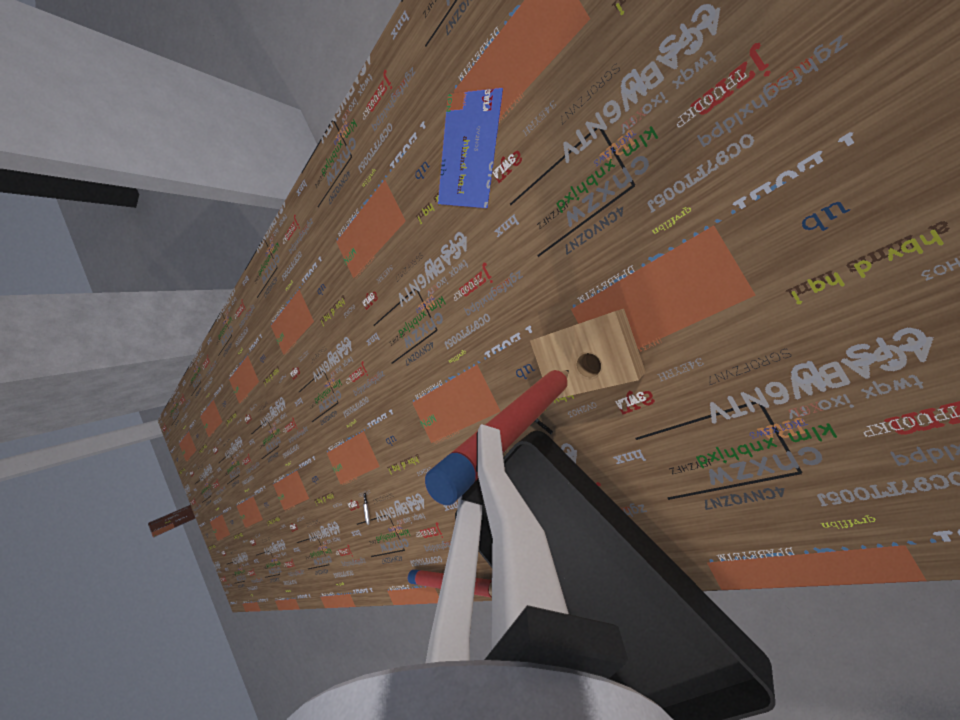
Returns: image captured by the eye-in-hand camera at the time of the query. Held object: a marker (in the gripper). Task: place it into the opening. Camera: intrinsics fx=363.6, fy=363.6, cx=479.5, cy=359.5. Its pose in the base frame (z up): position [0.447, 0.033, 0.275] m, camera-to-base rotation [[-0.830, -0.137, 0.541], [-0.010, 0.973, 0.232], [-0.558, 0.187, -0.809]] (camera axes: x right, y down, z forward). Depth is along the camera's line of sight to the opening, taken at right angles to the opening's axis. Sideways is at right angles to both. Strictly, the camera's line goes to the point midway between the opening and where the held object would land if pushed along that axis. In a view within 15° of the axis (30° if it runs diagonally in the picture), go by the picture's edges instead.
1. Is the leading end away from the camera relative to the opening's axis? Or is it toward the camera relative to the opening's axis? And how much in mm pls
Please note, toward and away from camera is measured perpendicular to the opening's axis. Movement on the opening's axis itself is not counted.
away, 12 mm
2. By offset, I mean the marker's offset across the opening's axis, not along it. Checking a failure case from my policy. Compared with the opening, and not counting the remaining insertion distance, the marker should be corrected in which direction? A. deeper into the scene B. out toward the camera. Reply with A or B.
B
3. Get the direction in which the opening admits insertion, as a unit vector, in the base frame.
[0.00, 0.00, -1.00]
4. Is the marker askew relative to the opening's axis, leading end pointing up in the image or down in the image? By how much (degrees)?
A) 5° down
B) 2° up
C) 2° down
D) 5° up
D
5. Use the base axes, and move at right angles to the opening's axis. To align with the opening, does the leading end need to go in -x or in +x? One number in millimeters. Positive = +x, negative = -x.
-12
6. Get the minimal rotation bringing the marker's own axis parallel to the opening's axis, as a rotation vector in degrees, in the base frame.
[5, 2, 0]
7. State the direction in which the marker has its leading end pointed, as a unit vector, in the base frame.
[0.04, -0.09, -1.00]
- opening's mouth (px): (588, 365)
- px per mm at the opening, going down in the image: 1.4
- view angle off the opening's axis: 21°
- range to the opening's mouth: 26.8 cm
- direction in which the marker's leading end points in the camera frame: [0.52, -0.28, 0.81]
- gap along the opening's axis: 7 mm
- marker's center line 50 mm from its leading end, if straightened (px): (537, 388)
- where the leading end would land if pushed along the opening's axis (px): (571, 368)
